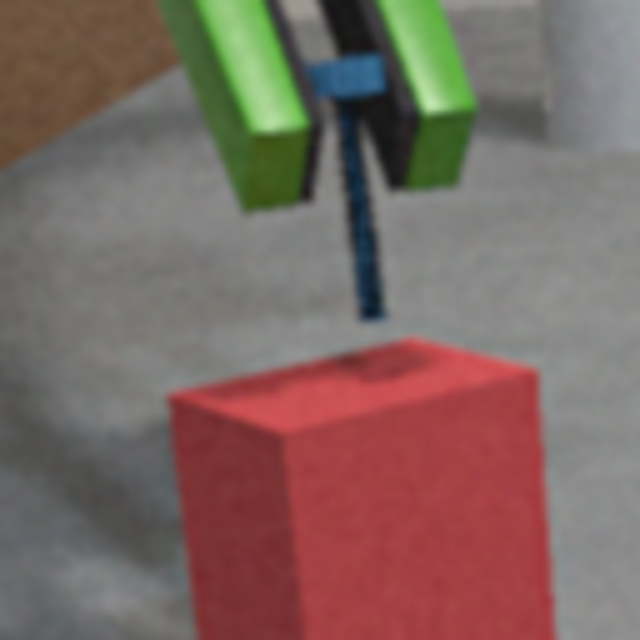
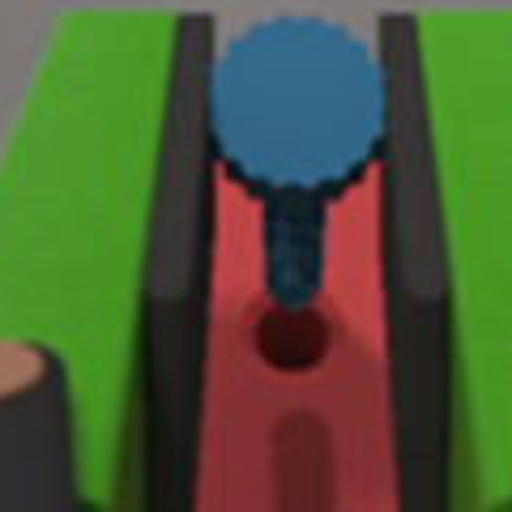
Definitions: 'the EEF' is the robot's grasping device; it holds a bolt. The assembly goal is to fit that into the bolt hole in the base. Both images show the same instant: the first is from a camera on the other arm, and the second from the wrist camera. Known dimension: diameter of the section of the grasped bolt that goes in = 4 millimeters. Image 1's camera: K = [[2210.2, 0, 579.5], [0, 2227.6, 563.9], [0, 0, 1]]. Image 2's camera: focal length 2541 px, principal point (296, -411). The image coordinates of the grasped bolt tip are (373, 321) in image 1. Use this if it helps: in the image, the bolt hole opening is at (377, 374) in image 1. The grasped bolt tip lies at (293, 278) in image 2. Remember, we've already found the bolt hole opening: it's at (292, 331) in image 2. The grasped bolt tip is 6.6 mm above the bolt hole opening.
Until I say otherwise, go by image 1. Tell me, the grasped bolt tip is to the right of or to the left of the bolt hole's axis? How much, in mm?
Right, 0.1 mm
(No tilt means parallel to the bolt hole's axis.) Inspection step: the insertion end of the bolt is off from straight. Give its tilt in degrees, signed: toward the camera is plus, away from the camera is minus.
6°
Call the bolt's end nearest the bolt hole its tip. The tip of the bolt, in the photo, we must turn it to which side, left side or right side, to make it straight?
left
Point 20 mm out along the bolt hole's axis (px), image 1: (362, 206)
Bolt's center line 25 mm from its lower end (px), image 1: (345, 104)
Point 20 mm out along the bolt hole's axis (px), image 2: (291, 191)
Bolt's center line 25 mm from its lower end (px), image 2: (295, 133)
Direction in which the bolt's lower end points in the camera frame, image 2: [-0.01, 0.54, 0.84]
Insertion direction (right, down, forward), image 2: [0.00, 0.63, 0.78]
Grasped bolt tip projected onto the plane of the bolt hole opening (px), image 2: (293, 322)
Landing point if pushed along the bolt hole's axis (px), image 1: (378, 376)
